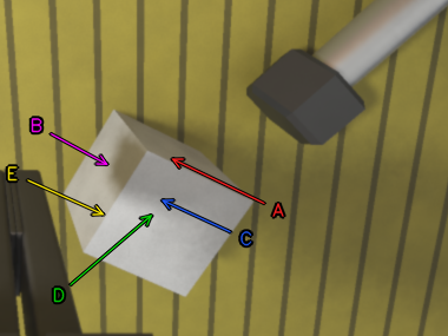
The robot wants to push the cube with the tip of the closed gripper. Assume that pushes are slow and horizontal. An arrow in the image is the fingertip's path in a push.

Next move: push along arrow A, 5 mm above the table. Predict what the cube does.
It slides, and turns counterclockwise by about 30° (seen from above).
